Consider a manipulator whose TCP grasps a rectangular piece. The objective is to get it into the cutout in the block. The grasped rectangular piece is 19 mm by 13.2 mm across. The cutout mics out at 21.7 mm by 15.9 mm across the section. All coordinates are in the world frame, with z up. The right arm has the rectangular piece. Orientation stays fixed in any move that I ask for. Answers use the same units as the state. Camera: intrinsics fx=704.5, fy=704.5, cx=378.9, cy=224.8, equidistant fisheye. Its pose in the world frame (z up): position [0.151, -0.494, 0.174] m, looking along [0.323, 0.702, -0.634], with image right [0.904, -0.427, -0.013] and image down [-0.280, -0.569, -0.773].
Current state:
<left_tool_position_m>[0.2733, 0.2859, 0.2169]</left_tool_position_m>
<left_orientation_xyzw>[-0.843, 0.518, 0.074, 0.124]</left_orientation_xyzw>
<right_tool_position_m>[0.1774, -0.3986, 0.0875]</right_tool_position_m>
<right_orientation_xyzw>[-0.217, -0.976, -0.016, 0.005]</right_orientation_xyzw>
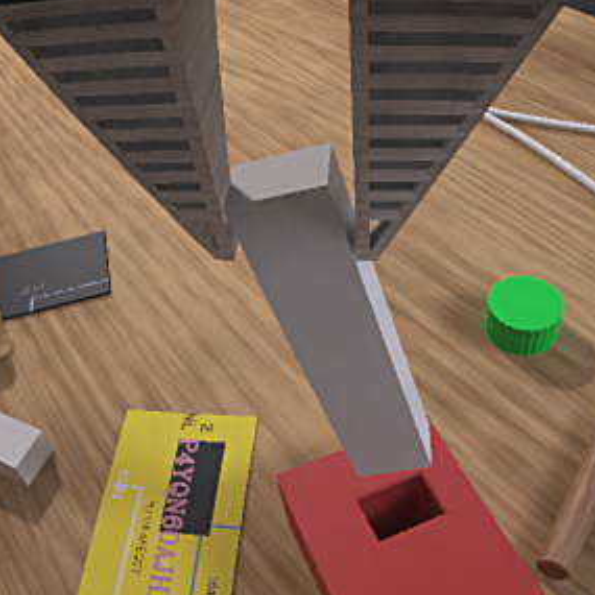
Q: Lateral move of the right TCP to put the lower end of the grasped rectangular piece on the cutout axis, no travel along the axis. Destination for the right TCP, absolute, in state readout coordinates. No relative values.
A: [0.1796, -0.3984, 0.0875]
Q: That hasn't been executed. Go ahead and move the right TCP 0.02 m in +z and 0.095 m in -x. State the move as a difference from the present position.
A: [-0.0950, 0.0000, 0.0200]
